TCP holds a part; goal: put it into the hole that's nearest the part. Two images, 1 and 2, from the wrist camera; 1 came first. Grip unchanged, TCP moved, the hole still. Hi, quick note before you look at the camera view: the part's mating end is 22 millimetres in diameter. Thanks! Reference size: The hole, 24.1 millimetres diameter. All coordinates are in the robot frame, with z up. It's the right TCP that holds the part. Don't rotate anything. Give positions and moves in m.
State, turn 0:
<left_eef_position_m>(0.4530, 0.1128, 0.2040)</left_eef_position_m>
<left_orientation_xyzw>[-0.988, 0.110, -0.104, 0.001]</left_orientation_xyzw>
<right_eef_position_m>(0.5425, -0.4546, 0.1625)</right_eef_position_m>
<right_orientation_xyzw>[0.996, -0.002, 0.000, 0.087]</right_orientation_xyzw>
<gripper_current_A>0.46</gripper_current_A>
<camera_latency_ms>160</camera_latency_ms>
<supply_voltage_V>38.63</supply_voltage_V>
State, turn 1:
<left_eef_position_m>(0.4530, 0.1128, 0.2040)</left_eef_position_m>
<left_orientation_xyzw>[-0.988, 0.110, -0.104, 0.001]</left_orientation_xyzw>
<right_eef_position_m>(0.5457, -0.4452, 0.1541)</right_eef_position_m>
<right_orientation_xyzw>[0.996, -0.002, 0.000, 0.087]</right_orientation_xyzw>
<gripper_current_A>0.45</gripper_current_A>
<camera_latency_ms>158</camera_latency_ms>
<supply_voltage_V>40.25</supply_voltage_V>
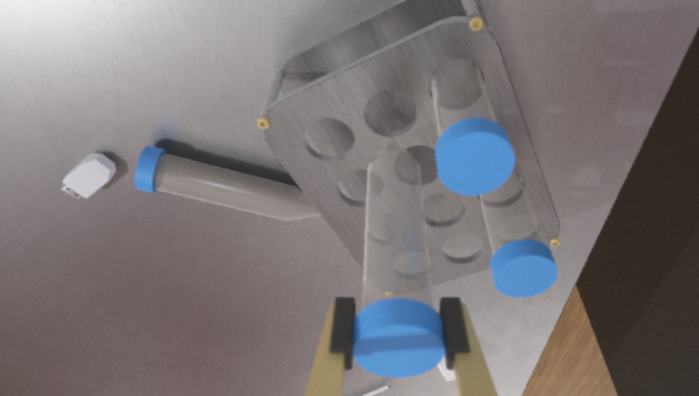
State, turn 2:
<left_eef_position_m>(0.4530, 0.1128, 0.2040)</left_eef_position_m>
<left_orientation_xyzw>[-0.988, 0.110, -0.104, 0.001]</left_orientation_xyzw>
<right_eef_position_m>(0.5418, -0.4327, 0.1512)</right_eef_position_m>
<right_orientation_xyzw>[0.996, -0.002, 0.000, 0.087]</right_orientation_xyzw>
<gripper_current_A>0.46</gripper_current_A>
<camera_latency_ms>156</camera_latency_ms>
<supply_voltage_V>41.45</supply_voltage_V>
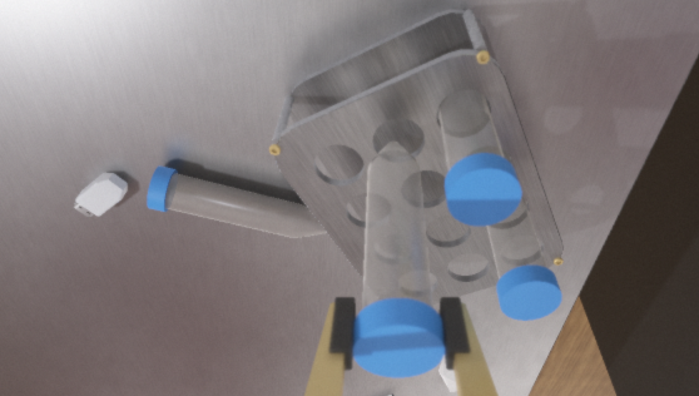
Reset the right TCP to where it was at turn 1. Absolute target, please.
(0.5457, -0.4452, 0.1541)
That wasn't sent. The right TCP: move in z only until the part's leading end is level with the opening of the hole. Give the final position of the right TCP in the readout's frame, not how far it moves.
(0.5418, -0.4327, 0.1430)
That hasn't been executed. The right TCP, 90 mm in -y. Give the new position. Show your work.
Now at (0.5418, -0.4327, 0.1512)
Move by (0.0000, -0.0900, 0.0000)
x: 0.5418 + 0.0000 = 0.5418
y: -0.4327 - 0.0900 = -0.5227
z: 0.1512 + 0.0000 = 0.1512
Final answer: (0.5418, -0.5227, 0.1512)
